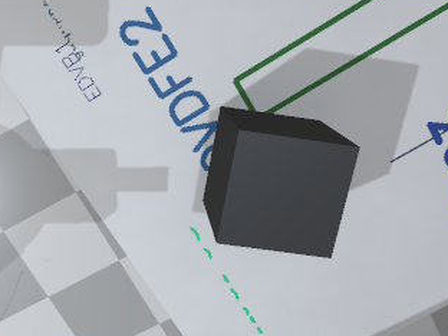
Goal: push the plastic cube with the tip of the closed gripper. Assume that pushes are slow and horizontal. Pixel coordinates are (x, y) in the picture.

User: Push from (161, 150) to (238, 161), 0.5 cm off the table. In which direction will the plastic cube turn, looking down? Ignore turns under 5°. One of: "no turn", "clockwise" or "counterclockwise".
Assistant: no turn
